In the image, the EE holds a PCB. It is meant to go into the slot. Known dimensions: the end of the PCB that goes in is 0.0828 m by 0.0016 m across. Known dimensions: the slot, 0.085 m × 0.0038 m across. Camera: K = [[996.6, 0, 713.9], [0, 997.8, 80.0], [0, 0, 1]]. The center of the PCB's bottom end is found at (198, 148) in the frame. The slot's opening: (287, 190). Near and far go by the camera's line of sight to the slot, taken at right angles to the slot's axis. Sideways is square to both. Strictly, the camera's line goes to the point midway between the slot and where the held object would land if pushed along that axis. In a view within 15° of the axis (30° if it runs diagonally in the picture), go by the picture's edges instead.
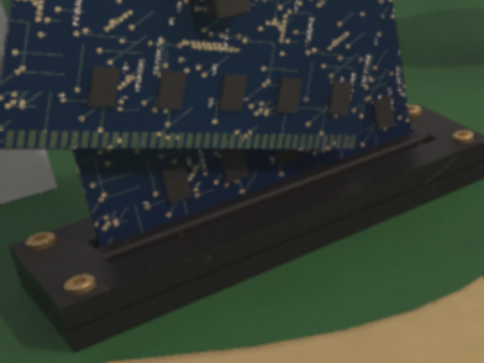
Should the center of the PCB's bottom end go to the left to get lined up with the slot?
no
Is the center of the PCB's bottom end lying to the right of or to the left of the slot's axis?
left
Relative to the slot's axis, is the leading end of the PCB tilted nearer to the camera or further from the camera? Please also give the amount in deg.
9° nearer
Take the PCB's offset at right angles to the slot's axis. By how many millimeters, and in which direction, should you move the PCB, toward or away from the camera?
4.8 mm away from the camera
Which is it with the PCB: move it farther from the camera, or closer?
Move it farther from the camera, 4.8 mm.
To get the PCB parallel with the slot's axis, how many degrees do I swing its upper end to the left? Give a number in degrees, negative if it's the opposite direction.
19
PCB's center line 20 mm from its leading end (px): (210, 67)
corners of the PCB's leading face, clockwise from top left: (0, 147), (348, 148), (351, 149), (3, 149)
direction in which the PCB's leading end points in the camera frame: [-0.20, 0.97, 0.10]
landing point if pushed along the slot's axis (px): (213, 215)
